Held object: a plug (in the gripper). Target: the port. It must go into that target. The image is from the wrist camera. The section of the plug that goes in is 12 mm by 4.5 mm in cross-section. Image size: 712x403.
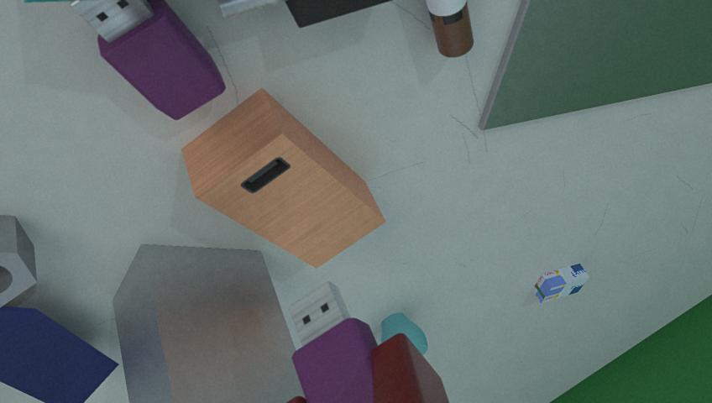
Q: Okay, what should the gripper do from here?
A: It's lined up and straight, so push it straight in.
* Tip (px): x=312, y=296
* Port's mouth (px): x=265, y=175
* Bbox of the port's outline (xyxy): [242, 158, 288, 192]
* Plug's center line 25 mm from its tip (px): x=350, y=391
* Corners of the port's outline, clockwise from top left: x=242, y=184, x=278, y=158, x=288, y=166, x=253, y=192
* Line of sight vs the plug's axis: 61.5°
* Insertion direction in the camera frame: [-0.36, -0.74, 0.57]
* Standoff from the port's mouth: 40.1 mm
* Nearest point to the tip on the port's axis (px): x=312, y=295
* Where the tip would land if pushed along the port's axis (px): x=266, y=176
